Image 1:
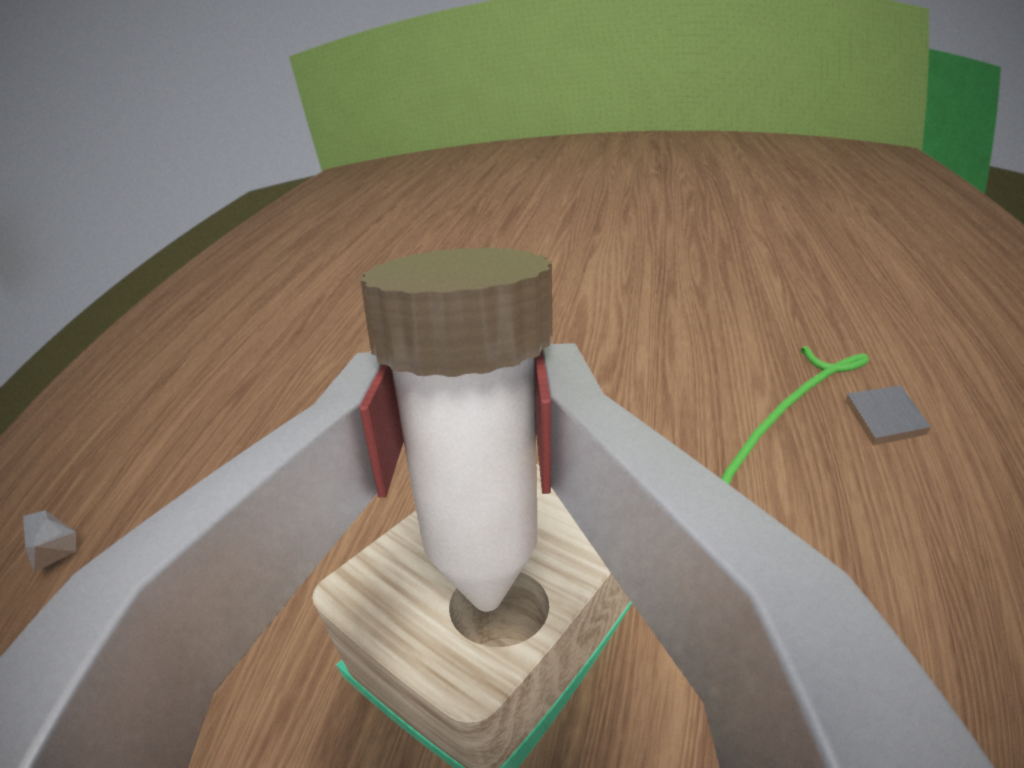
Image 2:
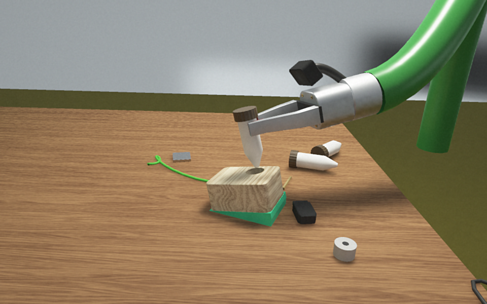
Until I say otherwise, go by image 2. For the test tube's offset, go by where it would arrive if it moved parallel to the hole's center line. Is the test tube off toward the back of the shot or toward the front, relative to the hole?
Toward the front
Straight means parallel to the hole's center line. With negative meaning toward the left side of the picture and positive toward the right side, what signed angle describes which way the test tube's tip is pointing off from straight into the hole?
+2.5°
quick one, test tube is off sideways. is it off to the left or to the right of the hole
to the right
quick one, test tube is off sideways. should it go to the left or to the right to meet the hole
to the left
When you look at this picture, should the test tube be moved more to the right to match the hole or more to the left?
left
